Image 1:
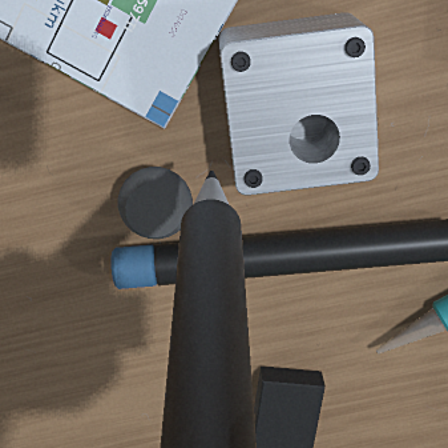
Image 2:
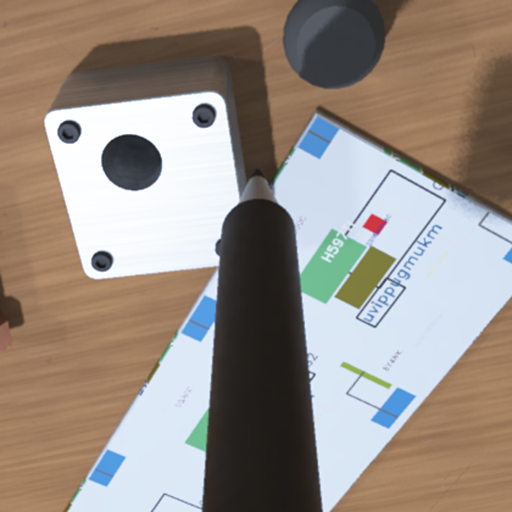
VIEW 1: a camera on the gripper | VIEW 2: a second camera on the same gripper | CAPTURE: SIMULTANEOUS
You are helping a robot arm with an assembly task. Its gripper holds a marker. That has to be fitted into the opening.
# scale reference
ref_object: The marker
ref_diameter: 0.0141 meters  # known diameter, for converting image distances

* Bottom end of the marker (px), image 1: [211, 172]
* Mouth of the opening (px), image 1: [314, 139]
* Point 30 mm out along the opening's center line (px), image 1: [330, 174]
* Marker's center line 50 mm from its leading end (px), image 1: [210, 264]
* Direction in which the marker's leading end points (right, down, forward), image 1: [0.01, -0.44, 0.90]
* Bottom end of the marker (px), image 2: [257, 171]
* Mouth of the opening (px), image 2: [131, 162]
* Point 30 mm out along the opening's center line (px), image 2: [114, 220]
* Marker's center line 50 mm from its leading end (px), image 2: [258, 275]
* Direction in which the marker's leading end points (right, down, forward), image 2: [-0.01, -0.50, 0.87]
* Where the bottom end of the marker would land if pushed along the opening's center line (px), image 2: [257, 144]
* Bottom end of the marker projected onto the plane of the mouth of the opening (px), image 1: [211, 154]
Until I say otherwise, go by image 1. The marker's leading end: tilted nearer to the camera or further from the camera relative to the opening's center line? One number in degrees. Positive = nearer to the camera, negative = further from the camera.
+3
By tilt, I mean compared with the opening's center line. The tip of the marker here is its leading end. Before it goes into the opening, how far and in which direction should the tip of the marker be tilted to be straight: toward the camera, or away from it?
3° away from the camera
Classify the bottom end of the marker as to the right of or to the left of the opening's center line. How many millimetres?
Left, 30.2 mm
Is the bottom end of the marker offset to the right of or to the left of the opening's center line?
Left
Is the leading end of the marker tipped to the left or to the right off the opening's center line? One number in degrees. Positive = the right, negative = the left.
+1
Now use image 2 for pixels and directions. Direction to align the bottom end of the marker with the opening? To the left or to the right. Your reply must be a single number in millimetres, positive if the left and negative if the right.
+28.5
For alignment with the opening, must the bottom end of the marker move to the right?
No
